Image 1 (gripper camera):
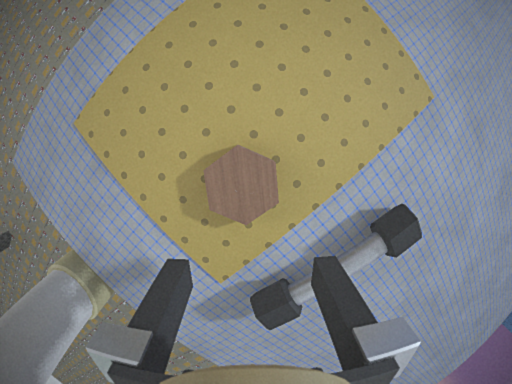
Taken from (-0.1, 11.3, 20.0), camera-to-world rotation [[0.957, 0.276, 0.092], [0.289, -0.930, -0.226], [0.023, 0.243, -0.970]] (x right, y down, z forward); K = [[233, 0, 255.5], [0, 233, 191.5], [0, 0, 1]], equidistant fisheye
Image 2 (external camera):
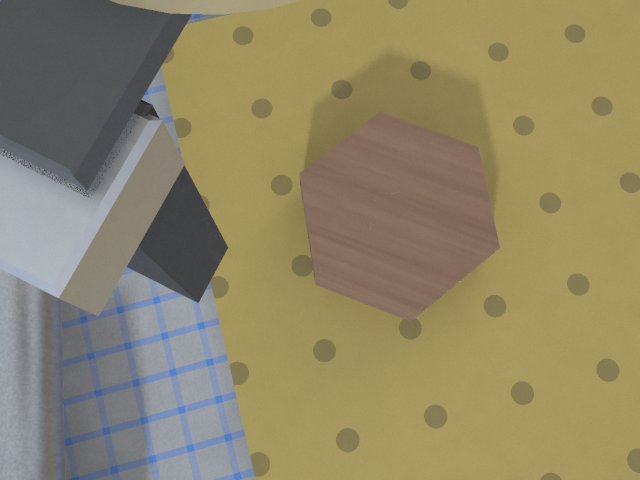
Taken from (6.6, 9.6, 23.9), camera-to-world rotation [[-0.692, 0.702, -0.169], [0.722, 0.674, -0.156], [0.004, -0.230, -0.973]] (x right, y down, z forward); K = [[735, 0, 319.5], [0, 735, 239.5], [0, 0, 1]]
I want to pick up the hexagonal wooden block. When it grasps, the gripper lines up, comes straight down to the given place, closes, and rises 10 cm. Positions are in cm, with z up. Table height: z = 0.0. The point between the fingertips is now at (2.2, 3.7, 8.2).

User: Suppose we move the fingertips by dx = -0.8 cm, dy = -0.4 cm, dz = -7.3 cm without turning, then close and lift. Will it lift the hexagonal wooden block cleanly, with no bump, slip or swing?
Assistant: No.
